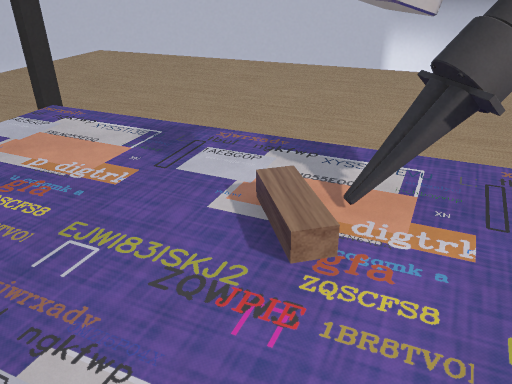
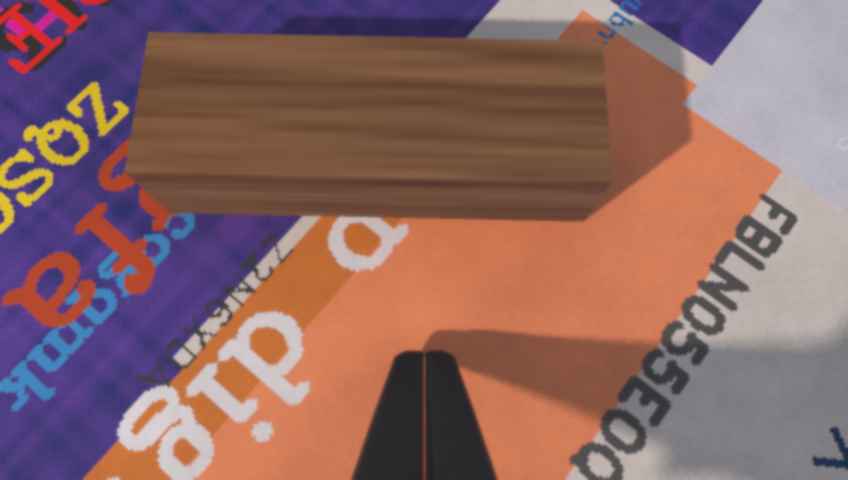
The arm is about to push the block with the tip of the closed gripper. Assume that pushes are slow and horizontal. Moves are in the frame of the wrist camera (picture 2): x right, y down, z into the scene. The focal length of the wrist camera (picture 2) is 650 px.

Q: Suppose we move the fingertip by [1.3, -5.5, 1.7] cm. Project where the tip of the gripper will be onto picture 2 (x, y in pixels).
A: [475, 124]

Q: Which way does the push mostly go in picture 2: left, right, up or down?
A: up

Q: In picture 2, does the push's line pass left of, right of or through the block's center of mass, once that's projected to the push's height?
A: Right of it

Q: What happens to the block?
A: It slides, and turns counterclockwise by about 25° (seen from above).

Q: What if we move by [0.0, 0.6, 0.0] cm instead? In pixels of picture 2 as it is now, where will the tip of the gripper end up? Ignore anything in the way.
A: [424, 382]

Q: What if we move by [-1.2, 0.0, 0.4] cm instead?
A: [373, 354]

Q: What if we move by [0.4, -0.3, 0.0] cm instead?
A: [442, 343]
